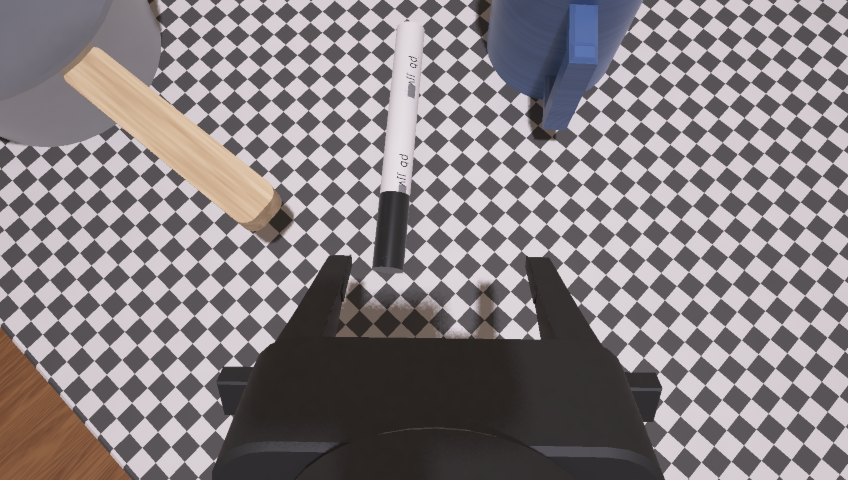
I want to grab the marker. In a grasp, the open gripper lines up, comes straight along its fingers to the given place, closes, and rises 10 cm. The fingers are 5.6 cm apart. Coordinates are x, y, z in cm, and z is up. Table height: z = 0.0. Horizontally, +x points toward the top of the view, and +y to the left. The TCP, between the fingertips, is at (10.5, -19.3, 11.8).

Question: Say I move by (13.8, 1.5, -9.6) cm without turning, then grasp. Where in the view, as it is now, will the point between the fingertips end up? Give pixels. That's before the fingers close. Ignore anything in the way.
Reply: (408, 49)

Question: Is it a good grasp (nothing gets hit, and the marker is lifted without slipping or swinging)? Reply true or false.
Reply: false

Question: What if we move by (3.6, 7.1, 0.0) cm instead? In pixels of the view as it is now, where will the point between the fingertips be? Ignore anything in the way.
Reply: (229, 159)
